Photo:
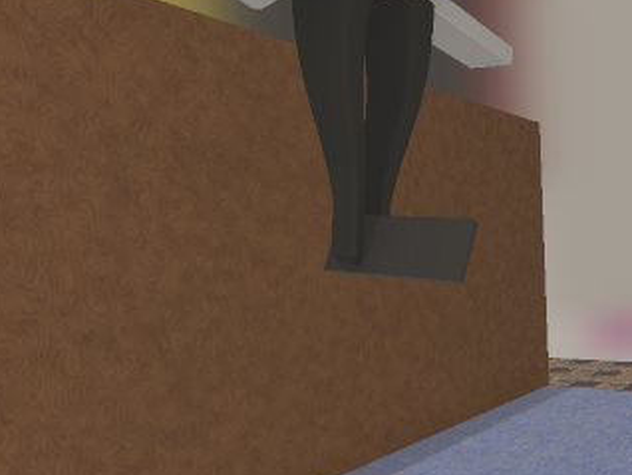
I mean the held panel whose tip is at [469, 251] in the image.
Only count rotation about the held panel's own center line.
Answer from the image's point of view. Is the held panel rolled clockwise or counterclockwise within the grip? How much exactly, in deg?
Clockwise, 20 deg

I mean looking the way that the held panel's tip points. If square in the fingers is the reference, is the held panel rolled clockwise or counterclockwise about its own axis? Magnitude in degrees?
Counterclockwise, 20 deg

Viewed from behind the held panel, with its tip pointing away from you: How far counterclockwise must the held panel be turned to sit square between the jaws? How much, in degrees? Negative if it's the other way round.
-20
